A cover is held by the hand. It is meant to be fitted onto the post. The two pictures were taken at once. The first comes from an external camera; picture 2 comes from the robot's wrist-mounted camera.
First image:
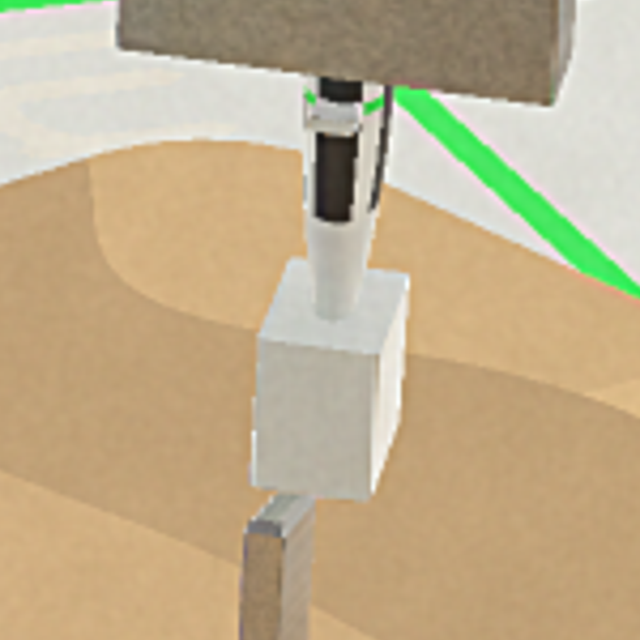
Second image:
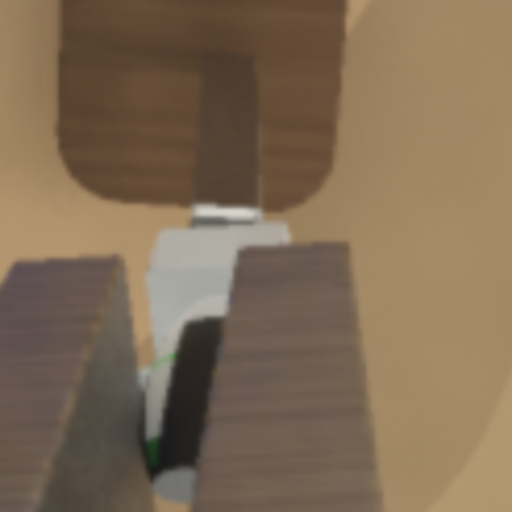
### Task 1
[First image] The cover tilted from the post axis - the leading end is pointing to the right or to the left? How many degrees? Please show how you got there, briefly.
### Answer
Leading end at (324, 456)
20 mm back along its center line: (346, 126)
If it were straight, that would be at (342, 115)
The difference has a component of 4.7 px to the right
At about 18.81 px/mm, that's 4.7 / 18.81 = 0.2 mm
Its back end leans asin(0.2 / 20) = 1° that way, so its leading end points to the left
Answer: Left, 1°
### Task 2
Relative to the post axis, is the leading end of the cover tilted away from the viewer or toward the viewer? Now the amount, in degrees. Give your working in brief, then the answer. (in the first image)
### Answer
Leading end at (324, 456)
20 mm back along its center line: (346, 126)
If it were straight, that would be at (342, 115)
The difference has a component of 9.5 px toward the viewer
At about 7.22 px/mm, that's 9.5 / 7.22 = 1.3 mm
Its back end leans asin(1.3 / 20) = 4° that way, so its leading end points away from the viewer
Answer: Away, 4°
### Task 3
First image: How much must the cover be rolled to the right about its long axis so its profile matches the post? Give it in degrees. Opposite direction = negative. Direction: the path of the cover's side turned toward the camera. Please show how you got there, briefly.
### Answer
Across its leading end, its midline runs from (264, 448) to (384, 465)
Matched to the post, that would run from (266, 443) to (382, 469)
So it's rolled about 9° to the right
Answer: -9
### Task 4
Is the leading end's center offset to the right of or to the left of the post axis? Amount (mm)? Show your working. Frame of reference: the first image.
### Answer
Leading end at (324, 456), post at (280, 505)
Gap along the axis ≈ 3.3 mm
Pushed straight on, it lands at (321, 511)
Its miss has a component of 41.4 px to the right
Scale that way ≈ 18.43 px/mm
Offset = 41.4 / 18.43 = 2.2 mm
Answer: Right, 2.2 mm
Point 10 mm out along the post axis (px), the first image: (289, 336)
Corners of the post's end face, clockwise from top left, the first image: (279, 484), (311, 490), (281, 525), (249, 519)
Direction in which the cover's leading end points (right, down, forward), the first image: [-0.05, 0.90, 0.43]
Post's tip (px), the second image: (226, 224)
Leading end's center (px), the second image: (226, 266)
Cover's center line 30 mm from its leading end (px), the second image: (194, 429)
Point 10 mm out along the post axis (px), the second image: (225, 265)
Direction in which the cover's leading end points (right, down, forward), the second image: [-0.03, -0.39, 0.92]
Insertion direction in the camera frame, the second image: [-0.09, -0.36, 0.93]
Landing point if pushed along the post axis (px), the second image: (227, 253)
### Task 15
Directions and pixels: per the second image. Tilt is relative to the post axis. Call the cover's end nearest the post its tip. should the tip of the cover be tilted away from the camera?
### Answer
yes
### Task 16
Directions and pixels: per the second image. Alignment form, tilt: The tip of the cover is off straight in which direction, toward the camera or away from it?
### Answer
The tip is off straight by 2° toward the camera.
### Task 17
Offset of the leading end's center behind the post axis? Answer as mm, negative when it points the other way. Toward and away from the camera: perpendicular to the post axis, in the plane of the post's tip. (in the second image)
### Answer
2.3
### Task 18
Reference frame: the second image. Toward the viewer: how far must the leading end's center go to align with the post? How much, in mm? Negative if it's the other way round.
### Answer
2.3
